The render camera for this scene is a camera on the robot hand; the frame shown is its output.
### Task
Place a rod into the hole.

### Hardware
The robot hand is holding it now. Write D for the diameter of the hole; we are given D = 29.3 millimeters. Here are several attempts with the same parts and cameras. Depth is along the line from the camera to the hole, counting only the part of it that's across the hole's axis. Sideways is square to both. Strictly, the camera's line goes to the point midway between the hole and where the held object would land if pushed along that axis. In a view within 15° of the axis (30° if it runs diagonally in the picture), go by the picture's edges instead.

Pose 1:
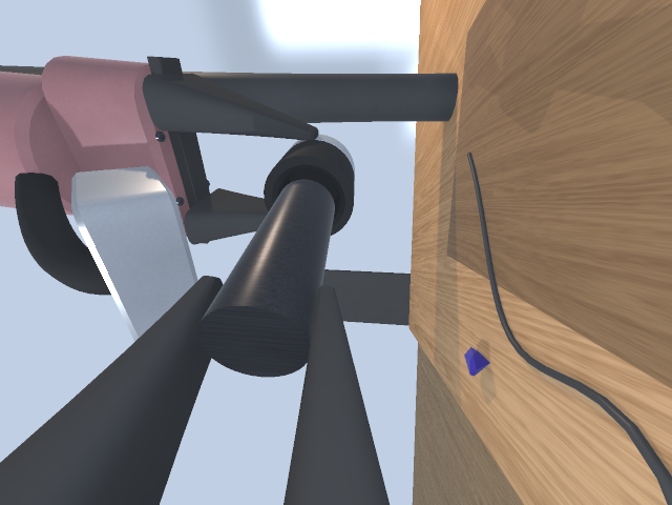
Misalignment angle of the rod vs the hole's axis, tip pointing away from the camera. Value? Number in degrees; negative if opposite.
0
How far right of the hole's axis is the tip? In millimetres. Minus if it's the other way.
0.0
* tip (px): x=306, y=206
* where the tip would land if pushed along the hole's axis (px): x=308, y=201

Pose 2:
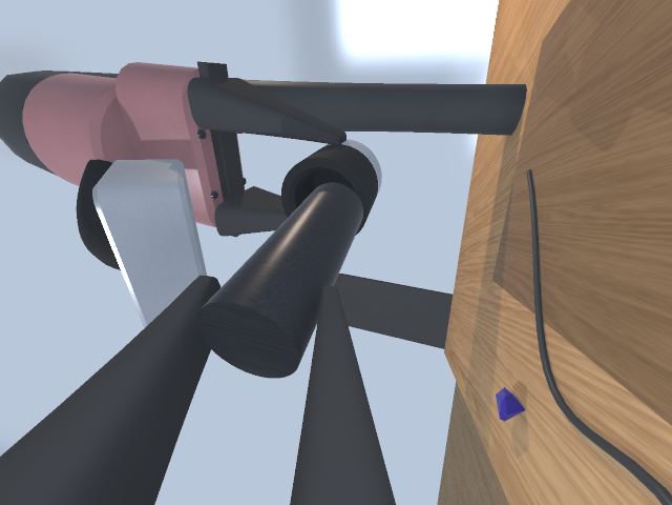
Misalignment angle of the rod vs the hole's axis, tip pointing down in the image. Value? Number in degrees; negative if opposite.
-1
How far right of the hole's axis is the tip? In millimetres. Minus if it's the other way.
6.7
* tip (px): x=335, y=210
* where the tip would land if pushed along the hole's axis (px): x=337, y=207

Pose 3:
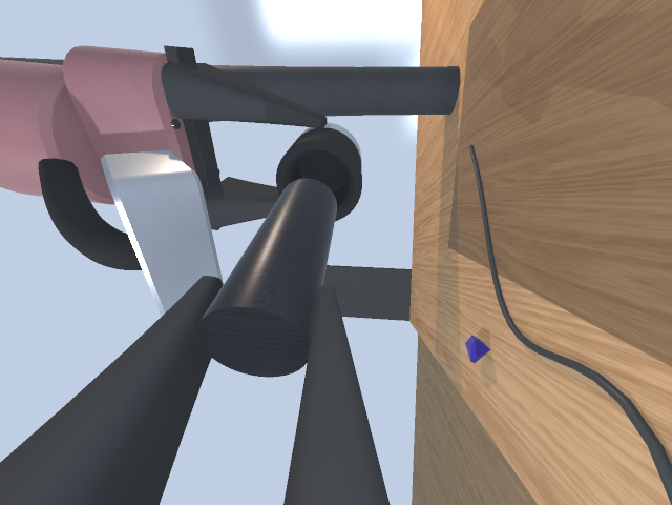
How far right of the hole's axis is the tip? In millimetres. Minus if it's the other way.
-1.4
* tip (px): x=309, y=205
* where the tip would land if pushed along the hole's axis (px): x=313, y=191

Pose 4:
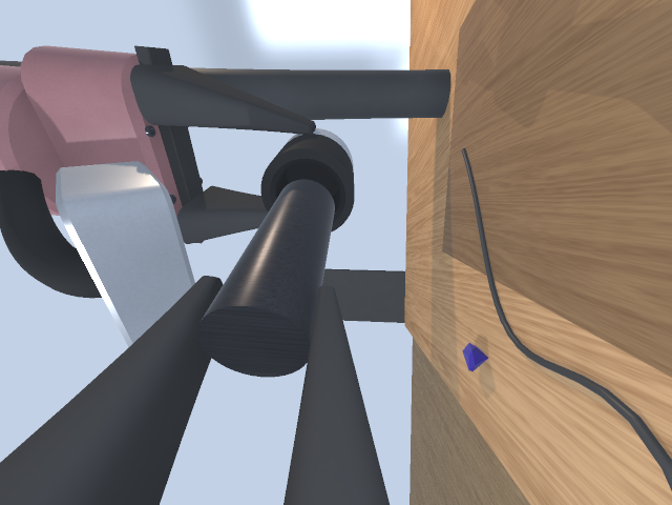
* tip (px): x=306, y=206
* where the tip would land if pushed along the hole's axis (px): x=307, y=203

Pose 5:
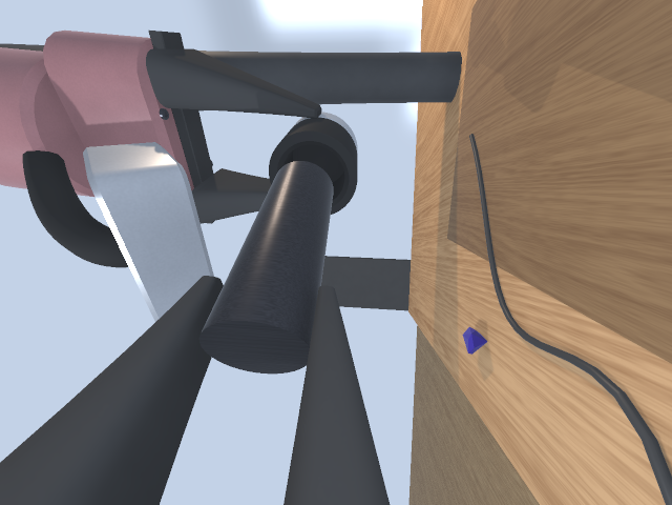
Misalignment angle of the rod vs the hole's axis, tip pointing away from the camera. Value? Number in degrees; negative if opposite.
-5
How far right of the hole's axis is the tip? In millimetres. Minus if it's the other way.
-2.0
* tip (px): x=304, y=189
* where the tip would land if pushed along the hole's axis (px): x=309, y=176
